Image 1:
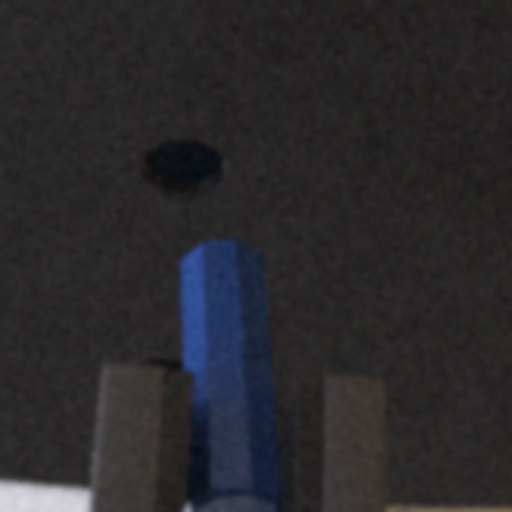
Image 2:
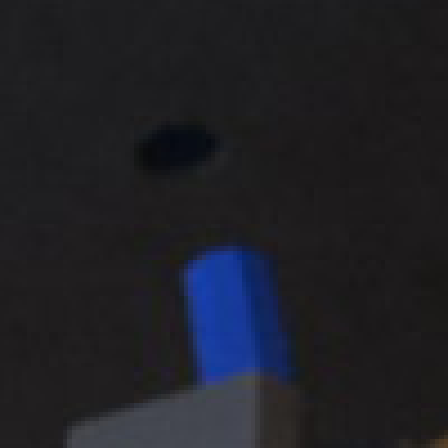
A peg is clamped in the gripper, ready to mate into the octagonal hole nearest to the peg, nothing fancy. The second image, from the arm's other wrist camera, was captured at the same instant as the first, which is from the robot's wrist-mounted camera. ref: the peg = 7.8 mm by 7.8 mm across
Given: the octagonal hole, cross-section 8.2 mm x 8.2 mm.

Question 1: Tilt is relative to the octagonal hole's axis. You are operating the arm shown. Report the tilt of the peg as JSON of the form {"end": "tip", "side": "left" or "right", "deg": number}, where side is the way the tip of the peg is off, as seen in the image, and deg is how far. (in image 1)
{"end": "tip", "side": "left", "deg": 4}
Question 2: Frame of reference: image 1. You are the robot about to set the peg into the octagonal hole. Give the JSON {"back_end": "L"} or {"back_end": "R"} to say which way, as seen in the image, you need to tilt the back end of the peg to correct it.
{"back_end": "L"}
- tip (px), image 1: [223, 261]
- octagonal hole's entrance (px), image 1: [185, 169]
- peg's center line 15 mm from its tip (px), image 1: [230, 393]
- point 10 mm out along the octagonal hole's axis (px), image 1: [180, 245]
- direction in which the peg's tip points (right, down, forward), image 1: [0.01, -0.66, 0.75]
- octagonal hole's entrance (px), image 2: [179, 155]
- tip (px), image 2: [225, 267]
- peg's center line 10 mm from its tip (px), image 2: [242, 363]
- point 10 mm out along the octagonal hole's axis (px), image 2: [187, 235]
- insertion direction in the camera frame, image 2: [-0.05, -0.70, 0.71]
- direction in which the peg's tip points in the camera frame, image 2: [-0.10, -0.73, 0.67]
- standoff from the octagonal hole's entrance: 12.2 mm
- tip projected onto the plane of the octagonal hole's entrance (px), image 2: [213, 168]
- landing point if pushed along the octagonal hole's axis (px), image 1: [226, 168]
